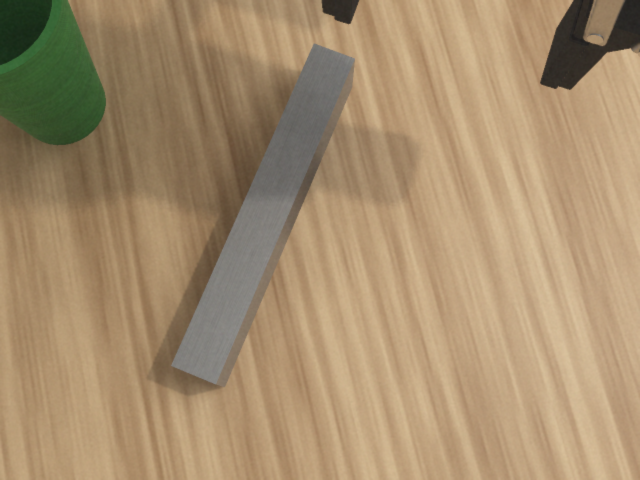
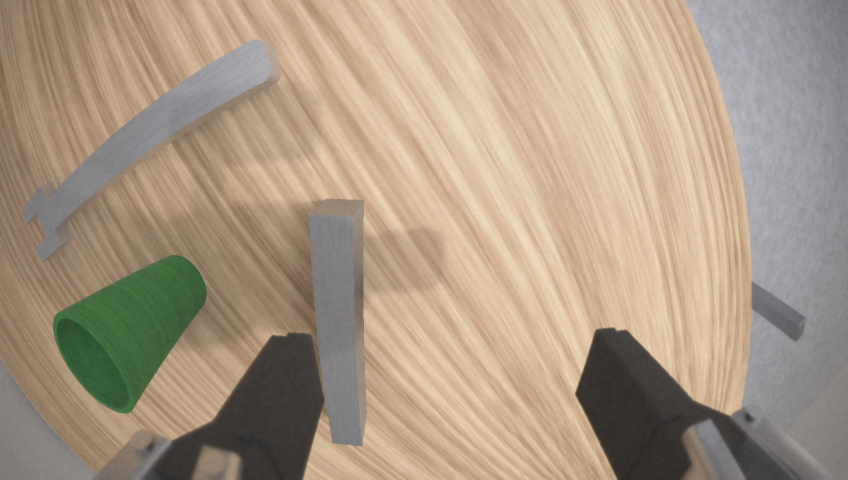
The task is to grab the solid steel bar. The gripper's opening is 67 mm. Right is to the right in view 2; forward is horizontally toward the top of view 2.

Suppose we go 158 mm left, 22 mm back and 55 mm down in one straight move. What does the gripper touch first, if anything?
The cup
